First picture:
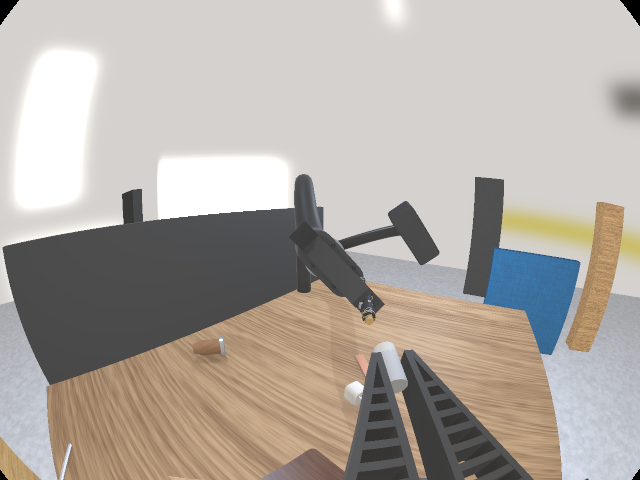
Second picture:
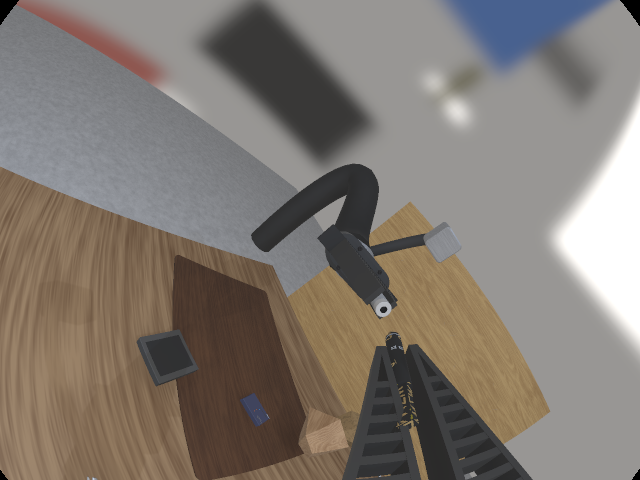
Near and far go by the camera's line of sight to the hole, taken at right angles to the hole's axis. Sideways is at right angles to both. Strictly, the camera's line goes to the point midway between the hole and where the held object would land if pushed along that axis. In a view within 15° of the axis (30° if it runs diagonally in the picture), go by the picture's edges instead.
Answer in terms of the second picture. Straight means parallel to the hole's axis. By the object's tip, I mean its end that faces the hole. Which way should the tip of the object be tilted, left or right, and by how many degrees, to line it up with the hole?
Left, 10 degrees
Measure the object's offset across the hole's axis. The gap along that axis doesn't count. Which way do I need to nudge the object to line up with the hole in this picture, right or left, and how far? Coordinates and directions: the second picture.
Right, 1.5 mm
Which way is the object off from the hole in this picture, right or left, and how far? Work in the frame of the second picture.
Left, 1.5 mm
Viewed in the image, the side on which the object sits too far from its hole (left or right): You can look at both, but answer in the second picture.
Left
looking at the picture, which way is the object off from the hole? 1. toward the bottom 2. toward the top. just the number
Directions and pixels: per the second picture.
1
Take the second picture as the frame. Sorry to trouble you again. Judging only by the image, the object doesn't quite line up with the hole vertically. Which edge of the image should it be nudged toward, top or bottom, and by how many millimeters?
Top, 3.4 mm
